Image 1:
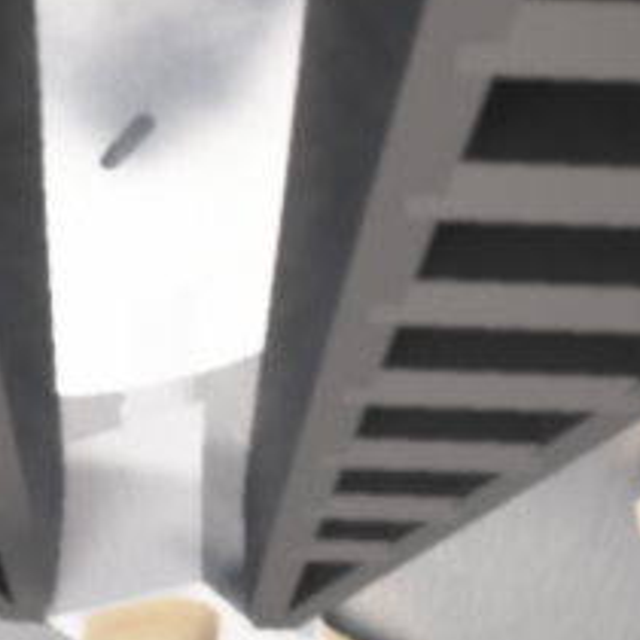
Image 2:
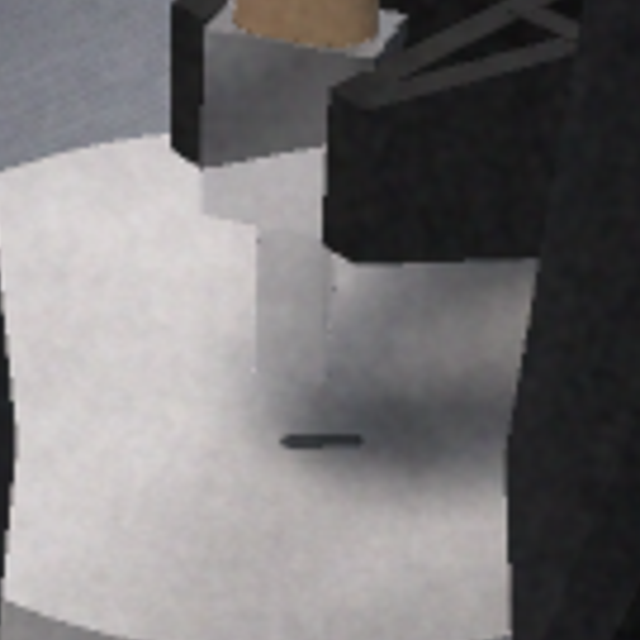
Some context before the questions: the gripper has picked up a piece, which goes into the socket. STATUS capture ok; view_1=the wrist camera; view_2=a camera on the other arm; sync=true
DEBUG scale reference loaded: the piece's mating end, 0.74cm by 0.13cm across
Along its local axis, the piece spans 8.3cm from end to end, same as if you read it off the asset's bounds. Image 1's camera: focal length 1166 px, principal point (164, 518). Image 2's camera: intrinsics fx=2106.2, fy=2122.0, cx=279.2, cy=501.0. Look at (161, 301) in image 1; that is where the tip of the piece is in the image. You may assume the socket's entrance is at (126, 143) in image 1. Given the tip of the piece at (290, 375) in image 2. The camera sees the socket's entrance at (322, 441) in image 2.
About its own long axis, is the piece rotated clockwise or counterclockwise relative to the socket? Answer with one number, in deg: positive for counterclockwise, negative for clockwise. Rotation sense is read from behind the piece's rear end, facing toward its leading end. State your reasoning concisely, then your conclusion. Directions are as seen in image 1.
Across its leading end, its midline runs from (130, 313) to (193, 290)
Matched to the socket, that would run from (140, 320) to (183, 282)
So it's rolled about 24° clockwise
Answer: -24
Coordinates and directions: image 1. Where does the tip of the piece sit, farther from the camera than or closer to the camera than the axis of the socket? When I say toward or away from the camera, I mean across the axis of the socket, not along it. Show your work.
Image 1: leading end at (161, 301), socket at (126, 143)
Image 2: leading end at (290, 375), socket at (322, 441)
Let g be the gap along the axis, d the offset away from image 1's camera, and s the offset to the right in image 1
s ≈ 4.2 mm
In image 1 it looks 14.7 mm out along the axis: 0.67 g + 0.74 d - 0.02 s = 14.7
In image 2 it looks 6.0 mm out along the axis: 0.82 g - 0.37 d - 0.43 s = 6.0
Solving: g = 13.2 mm, d = 8.1 mm
Answer: Farther
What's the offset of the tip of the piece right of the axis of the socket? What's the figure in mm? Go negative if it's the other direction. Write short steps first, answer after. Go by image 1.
Leading end at (161, 301), socket at (126, 143)
Gap along the axis ≈ 13.2 mm
Pushed straight in, it lands at (164, 205)
Its miss has a component of 41.0 px right
Scale that way ≈ 9.77 px/mm
Offset = 41.0 / 9.77 = 4.2 mm
Answer: +4.2
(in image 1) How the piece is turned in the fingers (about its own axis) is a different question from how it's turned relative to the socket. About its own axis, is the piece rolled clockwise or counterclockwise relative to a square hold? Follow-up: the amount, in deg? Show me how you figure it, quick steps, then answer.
Across its leading end, its midline runs from (130, 313) to (193, 290)
Square in the fingers, that would run from (125, 300) to (197, 303)
So it's rolled about 32° counterclockwise
Answer: Counterclockwise, 32°
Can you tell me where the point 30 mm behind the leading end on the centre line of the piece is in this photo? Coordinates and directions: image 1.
(152, 568)
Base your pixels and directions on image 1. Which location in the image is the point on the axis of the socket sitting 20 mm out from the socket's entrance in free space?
(117, 298)
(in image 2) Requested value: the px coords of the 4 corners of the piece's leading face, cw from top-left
(256, 363), (329, 379), (324, 386), (251, 370)
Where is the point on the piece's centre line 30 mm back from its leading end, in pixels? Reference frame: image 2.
(303, 80)
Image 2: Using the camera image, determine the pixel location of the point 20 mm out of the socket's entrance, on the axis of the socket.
(331, 268)
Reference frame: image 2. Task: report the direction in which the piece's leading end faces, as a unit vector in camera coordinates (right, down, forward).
[-0.03, 0.80, 0.59]
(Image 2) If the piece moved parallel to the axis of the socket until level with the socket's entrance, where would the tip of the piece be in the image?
(285, 488)
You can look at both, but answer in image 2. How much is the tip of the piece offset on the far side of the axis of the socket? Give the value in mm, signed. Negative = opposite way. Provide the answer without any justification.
-8.4
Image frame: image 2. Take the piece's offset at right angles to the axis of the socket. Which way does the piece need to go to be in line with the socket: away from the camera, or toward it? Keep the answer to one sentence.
It needs to go away from the camera.
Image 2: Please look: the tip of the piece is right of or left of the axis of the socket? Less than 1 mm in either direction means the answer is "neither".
Left
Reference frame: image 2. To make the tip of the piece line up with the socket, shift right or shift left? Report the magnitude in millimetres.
Right, 3.4 mm
